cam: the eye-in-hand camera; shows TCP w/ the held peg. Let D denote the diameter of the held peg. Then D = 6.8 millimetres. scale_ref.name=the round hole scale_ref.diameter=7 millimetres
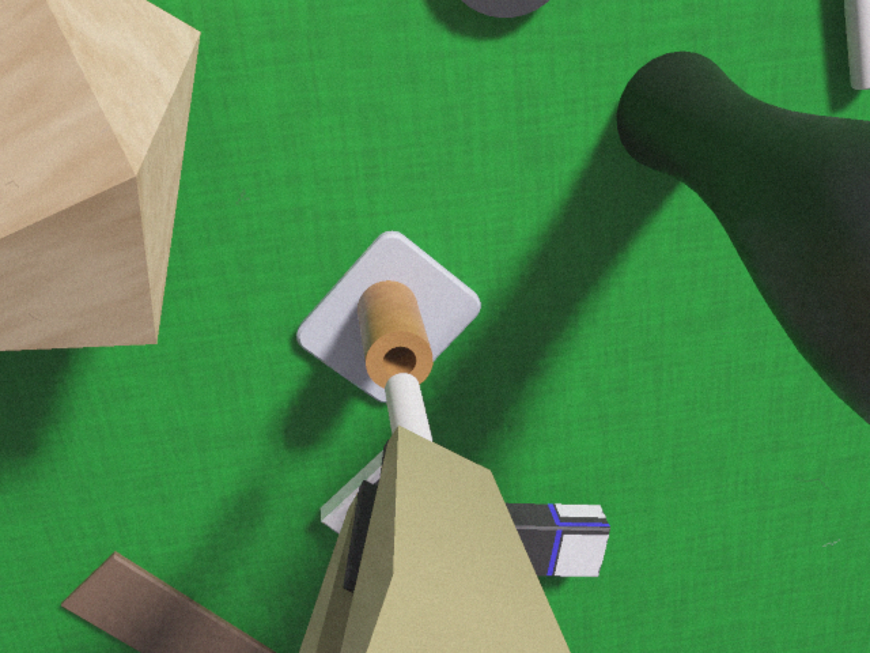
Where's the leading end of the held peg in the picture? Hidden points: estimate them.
(401, 387)
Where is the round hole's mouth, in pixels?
(399, 361)
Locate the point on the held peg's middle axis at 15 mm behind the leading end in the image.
(410, 428)
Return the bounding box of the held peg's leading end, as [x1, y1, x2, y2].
[386, 374, 416, 400]
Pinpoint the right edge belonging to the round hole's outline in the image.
(416, 357)
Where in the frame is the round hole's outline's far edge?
(402, 376)
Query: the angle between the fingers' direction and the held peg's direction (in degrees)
10°
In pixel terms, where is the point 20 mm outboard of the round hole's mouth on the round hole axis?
(410, 411)
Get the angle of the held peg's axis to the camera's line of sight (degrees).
31°
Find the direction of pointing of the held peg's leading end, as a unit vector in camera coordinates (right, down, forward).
[-0.13, -0.44, 0.89]
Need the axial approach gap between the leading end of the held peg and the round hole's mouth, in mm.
11.6 mm
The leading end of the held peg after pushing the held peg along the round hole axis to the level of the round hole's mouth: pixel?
(395, 359)
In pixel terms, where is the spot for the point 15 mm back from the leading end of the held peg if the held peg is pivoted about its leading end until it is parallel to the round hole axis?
(410, 427)
